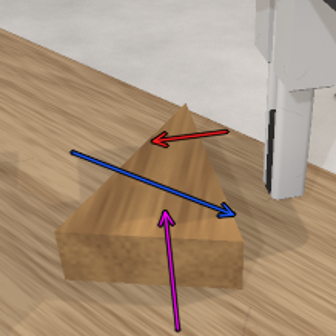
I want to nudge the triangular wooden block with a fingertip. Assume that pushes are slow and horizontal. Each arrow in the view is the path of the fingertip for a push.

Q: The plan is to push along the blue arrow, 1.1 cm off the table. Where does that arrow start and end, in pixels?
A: From (72, 152) to (232, 214)

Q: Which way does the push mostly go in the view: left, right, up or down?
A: right

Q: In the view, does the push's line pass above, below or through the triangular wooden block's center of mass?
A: Above it

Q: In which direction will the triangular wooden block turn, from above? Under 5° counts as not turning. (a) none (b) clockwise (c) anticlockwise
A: b
